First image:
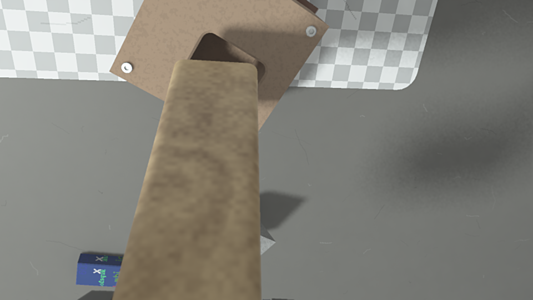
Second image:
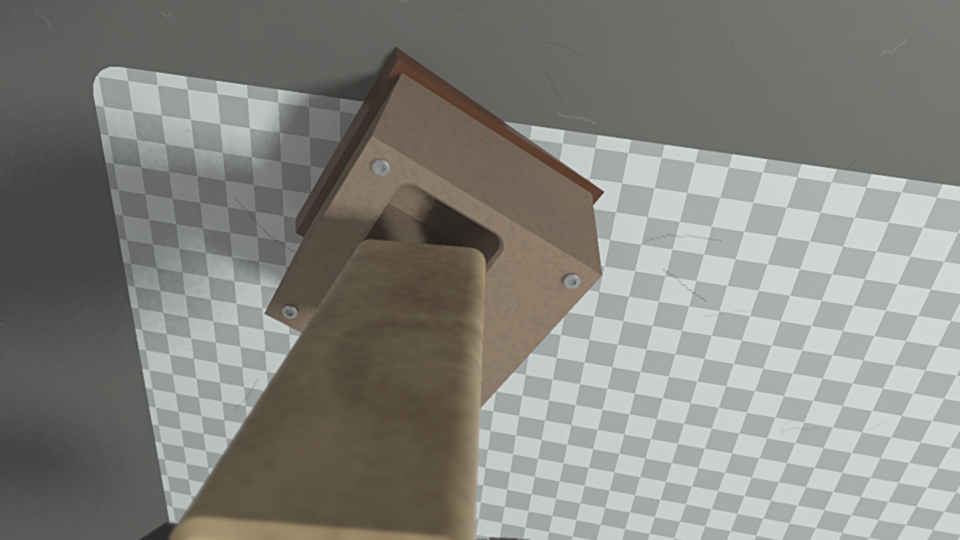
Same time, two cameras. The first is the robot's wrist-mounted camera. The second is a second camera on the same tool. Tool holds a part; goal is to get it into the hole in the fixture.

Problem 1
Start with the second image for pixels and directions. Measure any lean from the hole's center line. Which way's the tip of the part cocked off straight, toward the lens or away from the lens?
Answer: Away
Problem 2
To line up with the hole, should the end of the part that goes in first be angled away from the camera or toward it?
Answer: toward
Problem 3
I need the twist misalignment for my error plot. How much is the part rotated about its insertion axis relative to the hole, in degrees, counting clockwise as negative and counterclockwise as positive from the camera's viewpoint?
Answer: 29°
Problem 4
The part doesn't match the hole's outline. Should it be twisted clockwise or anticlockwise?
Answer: clockwise
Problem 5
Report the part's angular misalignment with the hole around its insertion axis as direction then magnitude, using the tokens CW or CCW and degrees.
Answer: CCW 29
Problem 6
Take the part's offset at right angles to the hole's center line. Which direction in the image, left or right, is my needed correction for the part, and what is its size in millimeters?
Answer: Left, 1.2 mm
